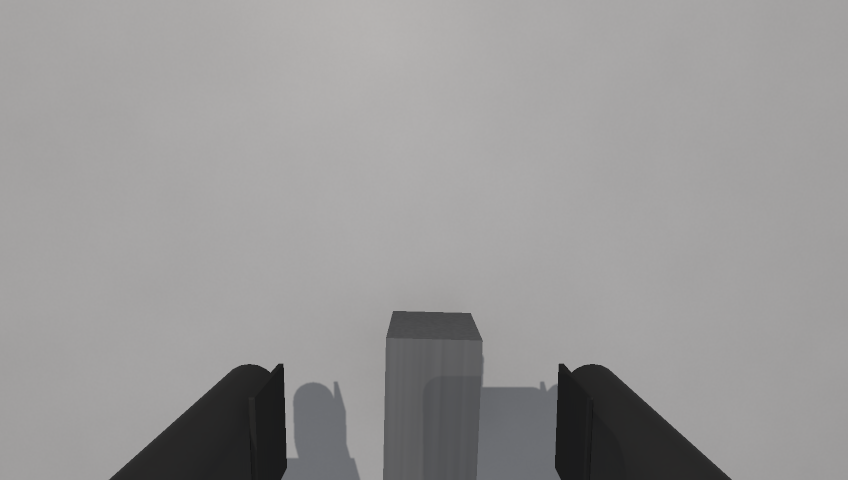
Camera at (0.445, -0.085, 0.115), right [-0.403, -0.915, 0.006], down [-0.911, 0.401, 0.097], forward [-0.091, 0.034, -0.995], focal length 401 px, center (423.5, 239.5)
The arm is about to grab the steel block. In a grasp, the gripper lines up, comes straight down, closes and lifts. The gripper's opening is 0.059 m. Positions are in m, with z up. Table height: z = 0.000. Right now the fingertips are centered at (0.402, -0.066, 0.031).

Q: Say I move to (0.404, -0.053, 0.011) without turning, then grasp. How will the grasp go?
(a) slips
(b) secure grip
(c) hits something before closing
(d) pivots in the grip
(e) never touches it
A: b

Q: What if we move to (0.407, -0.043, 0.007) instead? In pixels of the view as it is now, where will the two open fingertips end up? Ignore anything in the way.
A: (230, 386) and (441, 386)
